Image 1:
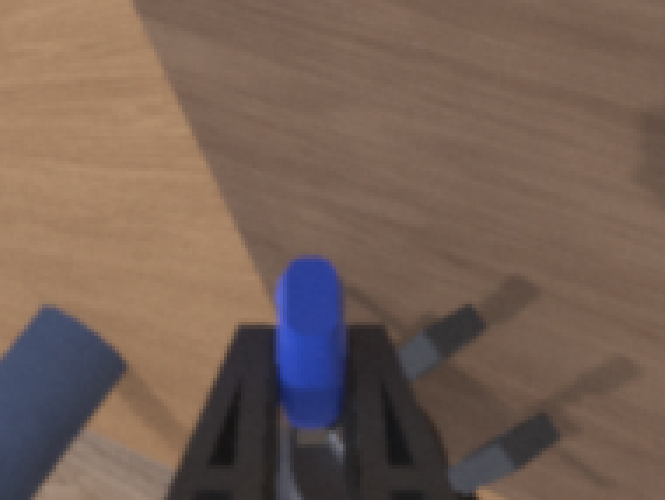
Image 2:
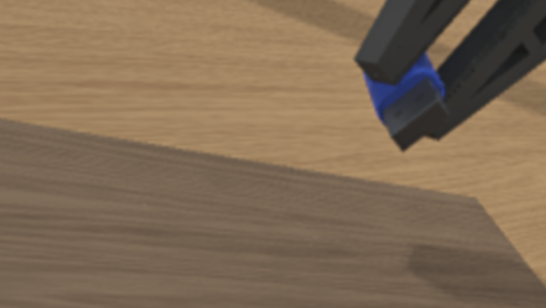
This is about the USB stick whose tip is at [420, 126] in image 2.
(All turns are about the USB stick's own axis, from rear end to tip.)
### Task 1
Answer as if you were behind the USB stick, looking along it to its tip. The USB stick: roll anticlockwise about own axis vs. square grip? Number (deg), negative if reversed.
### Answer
1
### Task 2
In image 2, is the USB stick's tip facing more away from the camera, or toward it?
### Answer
Toward
